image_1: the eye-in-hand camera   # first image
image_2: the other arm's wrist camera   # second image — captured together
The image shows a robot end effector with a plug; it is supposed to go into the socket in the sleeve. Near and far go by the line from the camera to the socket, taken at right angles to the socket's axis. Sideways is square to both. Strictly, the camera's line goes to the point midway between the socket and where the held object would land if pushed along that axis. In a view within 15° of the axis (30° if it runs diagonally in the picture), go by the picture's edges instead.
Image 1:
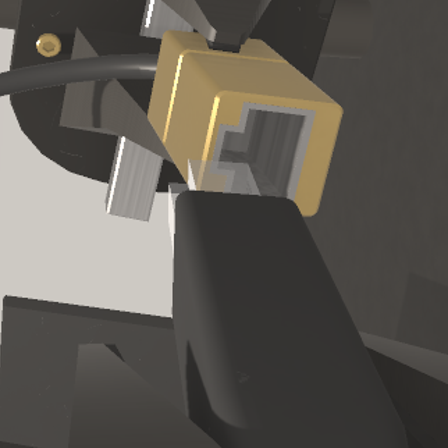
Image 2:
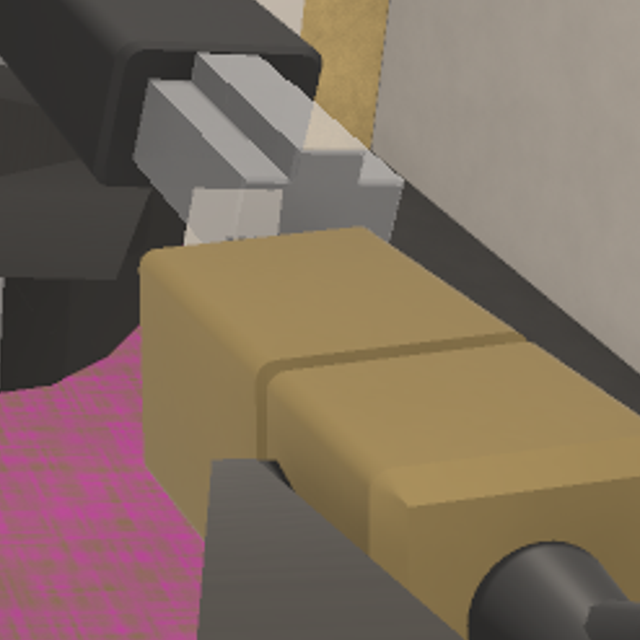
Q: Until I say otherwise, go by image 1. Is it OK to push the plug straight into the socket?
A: No. Swing the plug's rear end 7 degrees right and 8 degrees to the far side, pivoting on its tip. Turn it 8 degrees clockwise, as seen from its rear end. Shift the plug 0.9 cm right. Then push it straight in.

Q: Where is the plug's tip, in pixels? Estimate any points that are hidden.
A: (216, 204)

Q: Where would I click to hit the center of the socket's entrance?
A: (267, 155)

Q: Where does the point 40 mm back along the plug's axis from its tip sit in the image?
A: (273, 406)

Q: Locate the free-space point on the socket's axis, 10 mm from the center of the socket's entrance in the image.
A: (299, 191)

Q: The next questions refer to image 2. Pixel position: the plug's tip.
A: (315, 225)

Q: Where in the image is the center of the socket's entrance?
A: (256, 347)

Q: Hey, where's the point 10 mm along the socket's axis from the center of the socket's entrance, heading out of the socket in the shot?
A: (189, 285)

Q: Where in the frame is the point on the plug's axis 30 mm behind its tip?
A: (129, 37)

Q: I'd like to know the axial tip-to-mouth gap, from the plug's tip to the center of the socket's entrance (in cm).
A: 0.4 cm

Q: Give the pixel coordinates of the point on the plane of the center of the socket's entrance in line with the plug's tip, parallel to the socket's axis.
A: (343, 246)

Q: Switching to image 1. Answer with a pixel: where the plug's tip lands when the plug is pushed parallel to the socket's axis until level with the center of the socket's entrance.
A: (207, 191)
